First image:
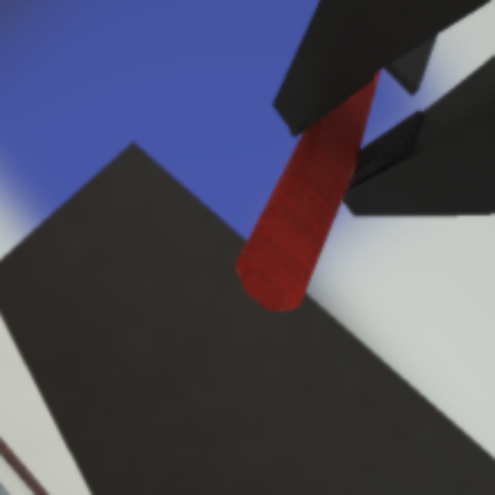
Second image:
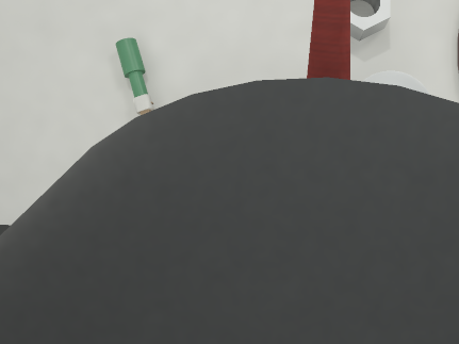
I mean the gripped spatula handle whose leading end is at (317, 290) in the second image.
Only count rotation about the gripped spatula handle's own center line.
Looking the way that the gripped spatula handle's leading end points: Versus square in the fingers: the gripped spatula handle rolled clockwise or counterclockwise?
Clockwise
